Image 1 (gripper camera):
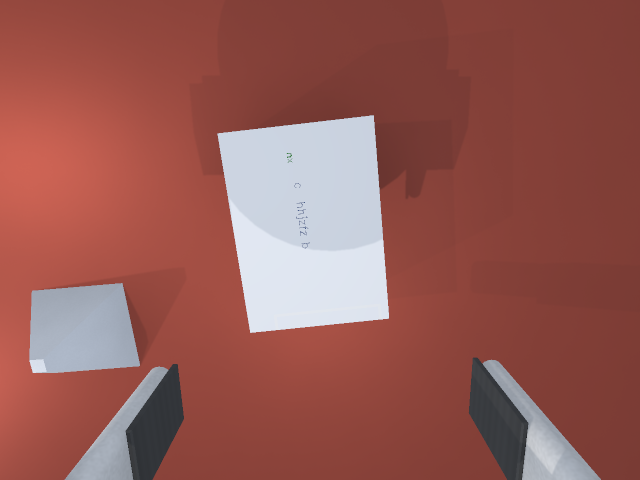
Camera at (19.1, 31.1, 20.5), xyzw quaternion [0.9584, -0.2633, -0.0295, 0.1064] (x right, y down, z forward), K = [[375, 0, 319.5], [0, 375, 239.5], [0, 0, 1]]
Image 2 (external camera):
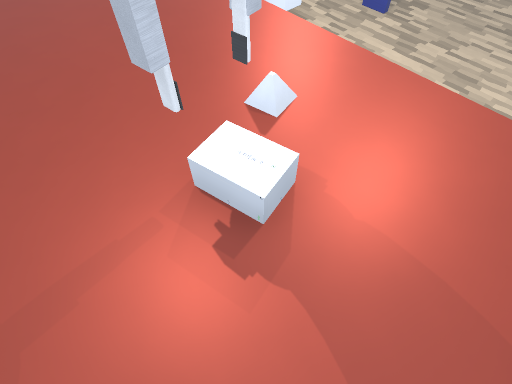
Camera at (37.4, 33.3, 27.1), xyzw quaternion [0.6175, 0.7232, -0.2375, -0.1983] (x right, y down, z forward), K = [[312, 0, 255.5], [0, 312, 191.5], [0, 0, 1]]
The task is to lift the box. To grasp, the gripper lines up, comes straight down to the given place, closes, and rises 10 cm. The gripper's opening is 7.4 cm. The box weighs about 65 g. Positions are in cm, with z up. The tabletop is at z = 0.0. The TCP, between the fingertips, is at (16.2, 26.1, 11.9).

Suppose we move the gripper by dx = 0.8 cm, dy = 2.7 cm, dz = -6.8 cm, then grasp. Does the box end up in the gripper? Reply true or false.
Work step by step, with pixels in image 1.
Open fingertips: (218, 234) and (396, 230)
Their height above the table: 5.2 cm
Way in: clear.
Between the pads: nothing. They close 0.7 cm short of it.
Answer: false
